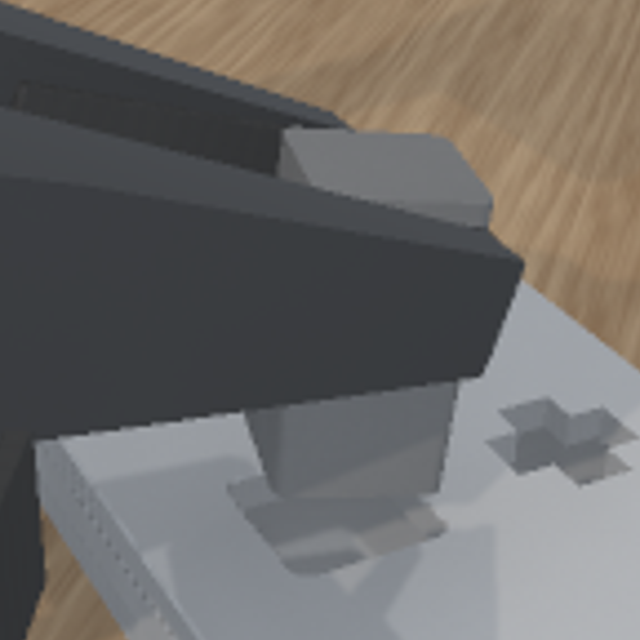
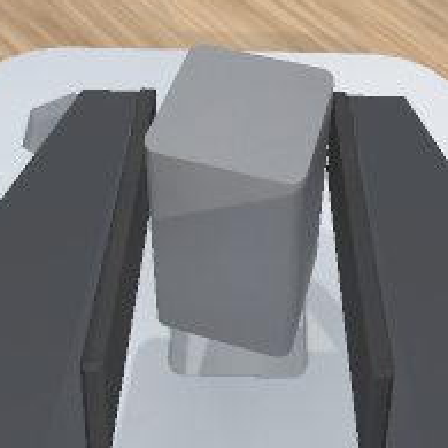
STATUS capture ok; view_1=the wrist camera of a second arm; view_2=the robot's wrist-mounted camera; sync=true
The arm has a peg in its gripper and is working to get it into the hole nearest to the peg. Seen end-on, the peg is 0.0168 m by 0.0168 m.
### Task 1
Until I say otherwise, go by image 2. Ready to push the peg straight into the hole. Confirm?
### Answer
No. Tilt the peg's top 6 degrees closer to the camera, pivoting on its lower end. Turn it 15 degrees counterclockwise, as seen from its top. Then guide it straight in.
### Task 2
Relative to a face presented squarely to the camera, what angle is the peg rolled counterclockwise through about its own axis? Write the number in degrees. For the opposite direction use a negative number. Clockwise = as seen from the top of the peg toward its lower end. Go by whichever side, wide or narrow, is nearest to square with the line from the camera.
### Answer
-16
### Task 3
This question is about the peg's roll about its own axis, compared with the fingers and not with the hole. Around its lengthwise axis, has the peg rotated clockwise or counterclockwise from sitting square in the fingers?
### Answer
clockwise
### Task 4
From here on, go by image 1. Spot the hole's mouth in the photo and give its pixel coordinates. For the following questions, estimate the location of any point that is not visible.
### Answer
x=336, y=506
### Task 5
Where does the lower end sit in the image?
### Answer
x=339, y=449
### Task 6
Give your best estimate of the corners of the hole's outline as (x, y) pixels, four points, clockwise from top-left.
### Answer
x=221, y=483, x=369, y=442, x=453, y=530, x=299, y=579
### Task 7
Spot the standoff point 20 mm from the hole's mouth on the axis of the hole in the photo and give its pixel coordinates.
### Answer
x=345, y=333
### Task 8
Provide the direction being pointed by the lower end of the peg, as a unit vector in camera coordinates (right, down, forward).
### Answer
[-0.17, 0.92, 0.35]
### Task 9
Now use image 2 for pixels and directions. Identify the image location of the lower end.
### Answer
x=239, y=281
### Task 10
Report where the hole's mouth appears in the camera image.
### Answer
x=239, y=307
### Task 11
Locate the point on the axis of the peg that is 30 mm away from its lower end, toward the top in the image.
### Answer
x=243, y=111
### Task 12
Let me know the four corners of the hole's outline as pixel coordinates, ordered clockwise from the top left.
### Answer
x=178, y=246, x=302, y=248, x=307, y=376, x=167, y=373
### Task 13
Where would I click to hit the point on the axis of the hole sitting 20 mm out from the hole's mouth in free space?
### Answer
x=240, y=224
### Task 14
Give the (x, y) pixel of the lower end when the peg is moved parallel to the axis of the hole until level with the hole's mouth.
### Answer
x=239, y=307
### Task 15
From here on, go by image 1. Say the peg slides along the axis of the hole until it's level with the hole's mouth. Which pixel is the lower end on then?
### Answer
x=336, y=506
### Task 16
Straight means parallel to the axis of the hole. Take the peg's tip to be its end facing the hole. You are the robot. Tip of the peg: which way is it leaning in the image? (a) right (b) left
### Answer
b
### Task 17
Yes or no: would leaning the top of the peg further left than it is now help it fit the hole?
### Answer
yes
